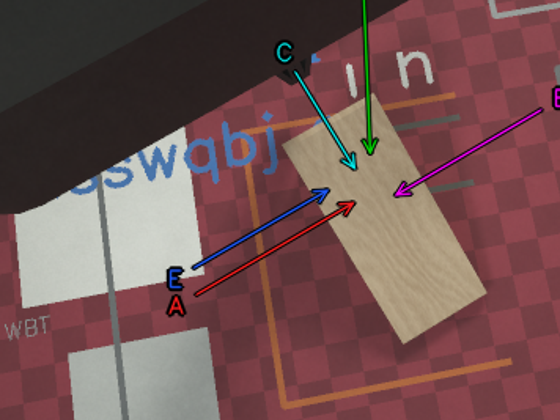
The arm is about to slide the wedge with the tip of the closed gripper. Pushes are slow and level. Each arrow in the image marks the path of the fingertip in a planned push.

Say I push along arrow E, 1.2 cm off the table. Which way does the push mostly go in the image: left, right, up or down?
right

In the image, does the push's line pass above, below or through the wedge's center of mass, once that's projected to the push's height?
Above it

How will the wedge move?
It slides, and turns clockwise by about 10° (seen from above).
